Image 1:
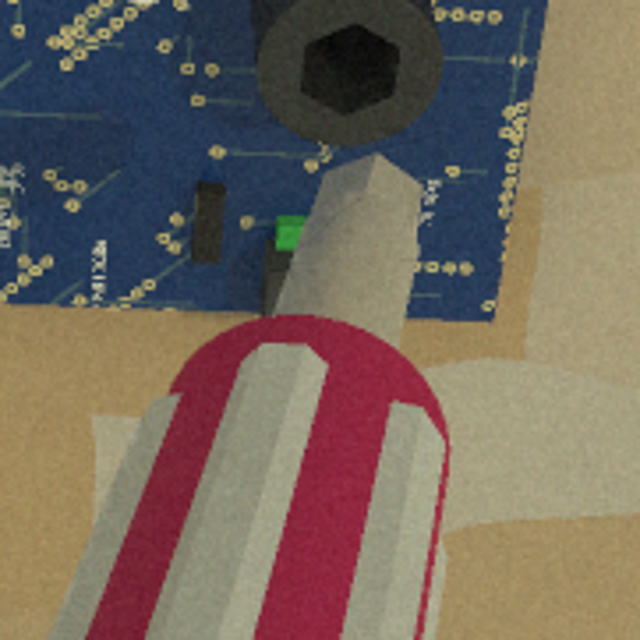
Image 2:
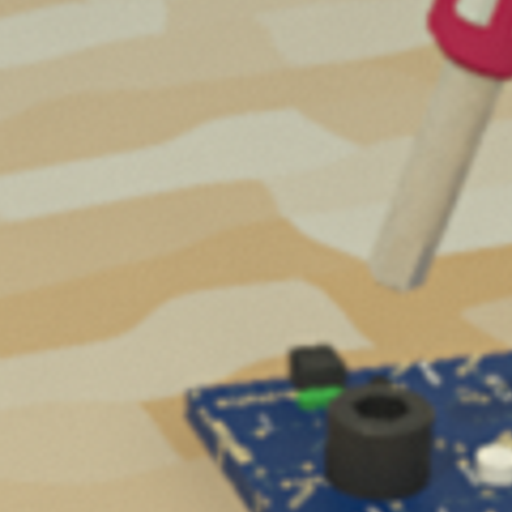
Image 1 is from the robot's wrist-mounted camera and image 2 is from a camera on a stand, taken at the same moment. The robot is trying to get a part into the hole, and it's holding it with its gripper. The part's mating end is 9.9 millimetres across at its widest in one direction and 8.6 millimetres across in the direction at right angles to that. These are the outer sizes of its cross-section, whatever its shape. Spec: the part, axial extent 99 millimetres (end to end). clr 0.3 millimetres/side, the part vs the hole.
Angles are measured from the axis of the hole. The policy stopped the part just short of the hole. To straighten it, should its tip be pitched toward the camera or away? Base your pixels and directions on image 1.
Its tip should be pitched toward the camera.

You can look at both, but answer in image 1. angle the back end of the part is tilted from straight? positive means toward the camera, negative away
+13°

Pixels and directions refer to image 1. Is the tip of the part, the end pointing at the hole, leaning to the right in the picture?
Yes

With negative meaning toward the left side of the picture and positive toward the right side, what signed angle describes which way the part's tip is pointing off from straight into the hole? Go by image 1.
+9°

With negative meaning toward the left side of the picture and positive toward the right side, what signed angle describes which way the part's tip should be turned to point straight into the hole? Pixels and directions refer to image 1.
-9°

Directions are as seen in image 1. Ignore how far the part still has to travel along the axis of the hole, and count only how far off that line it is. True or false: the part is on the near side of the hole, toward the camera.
True

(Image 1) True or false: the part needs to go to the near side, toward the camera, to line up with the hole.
False

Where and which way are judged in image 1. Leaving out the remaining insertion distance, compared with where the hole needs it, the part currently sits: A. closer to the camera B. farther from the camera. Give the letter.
A
